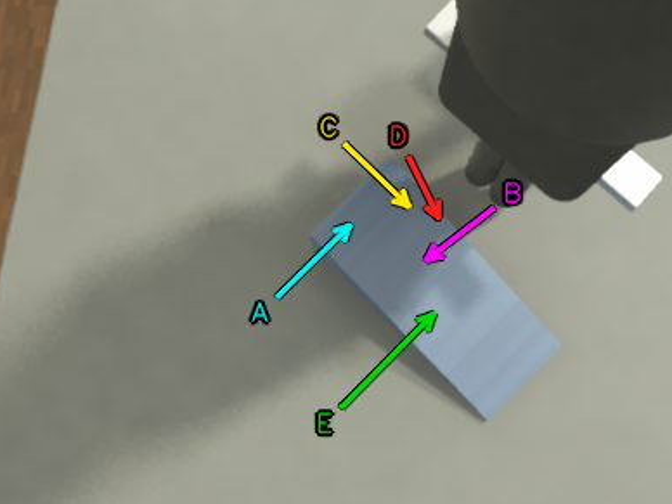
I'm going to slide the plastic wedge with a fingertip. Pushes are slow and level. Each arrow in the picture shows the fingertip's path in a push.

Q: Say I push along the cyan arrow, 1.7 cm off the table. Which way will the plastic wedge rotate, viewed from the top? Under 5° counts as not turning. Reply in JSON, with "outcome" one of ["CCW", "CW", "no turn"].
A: {"outcome": "CW"}
